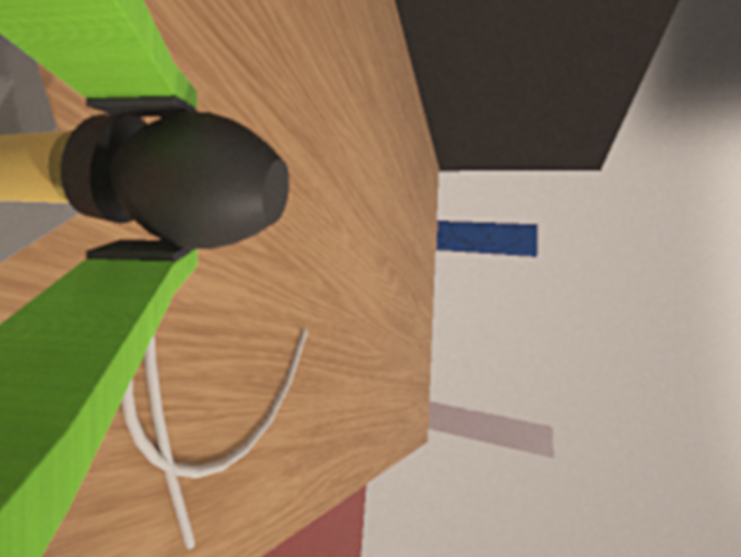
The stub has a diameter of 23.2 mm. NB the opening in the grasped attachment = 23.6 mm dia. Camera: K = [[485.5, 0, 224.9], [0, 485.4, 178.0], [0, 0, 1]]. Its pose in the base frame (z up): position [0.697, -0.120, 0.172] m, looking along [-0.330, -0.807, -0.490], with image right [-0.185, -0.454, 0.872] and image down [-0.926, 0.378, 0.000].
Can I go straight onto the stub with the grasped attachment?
Not yet. Tilt the grasped attachment's back end 7° toward the top of the picture, pivoting on its leading end. Then guide it straight on.

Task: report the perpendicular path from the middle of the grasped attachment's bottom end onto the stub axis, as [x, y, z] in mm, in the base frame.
[0.0, 0.0, 0.0]

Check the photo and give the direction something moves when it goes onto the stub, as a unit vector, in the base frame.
[0.00, 0.00, -1.00]

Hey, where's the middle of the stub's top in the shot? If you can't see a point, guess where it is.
(77,166)

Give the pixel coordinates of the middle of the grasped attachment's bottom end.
(100,166)

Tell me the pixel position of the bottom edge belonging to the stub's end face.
(78,203)

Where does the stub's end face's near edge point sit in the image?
(48,167)

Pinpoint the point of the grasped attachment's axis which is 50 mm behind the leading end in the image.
(245,187)

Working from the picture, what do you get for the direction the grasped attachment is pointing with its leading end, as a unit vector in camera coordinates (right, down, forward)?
[-0.86, -0.12, 0.49]

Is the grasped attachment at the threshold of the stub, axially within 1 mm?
no

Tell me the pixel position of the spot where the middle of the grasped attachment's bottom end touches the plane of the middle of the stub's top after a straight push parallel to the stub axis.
(77,166)

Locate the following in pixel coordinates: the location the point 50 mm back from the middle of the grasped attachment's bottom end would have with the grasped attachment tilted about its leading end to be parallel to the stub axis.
(246,163)

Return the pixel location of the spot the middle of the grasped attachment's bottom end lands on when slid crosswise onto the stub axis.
(100,166)
